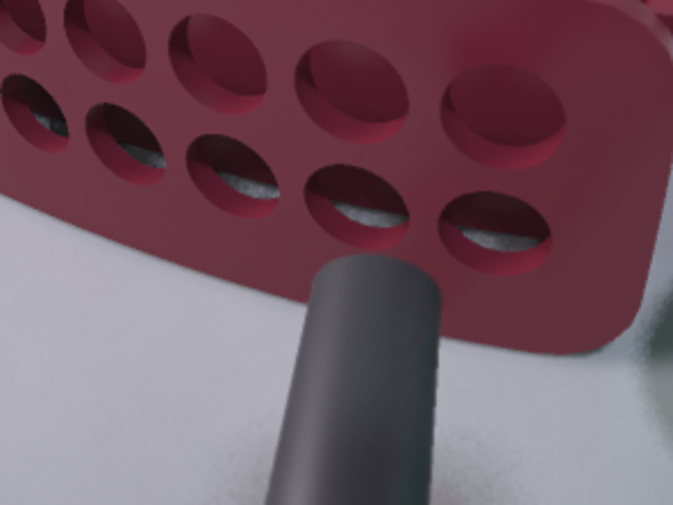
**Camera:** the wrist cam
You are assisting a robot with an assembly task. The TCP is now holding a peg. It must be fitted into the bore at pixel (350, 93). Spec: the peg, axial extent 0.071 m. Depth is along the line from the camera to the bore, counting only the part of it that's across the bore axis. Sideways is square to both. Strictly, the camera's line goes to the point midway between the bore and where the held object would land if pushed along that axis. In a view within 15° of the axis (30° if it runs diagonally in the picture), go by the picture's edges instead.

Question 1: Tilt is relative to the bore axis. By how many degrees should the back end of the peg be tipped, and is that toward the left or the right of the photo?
13°, toward the left.

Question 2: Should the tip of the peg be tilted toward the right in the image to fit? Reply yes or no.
yes

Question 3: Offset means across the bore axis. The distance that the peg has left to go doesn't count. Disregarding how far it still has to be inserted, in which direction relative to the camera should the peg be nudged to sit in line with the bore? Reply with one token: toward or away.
toward

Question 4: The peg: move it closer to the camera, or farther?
Closer
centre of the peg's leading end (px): (376, 295)
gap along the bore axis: 24.0 mm
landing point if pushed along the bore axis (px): (439, 161)
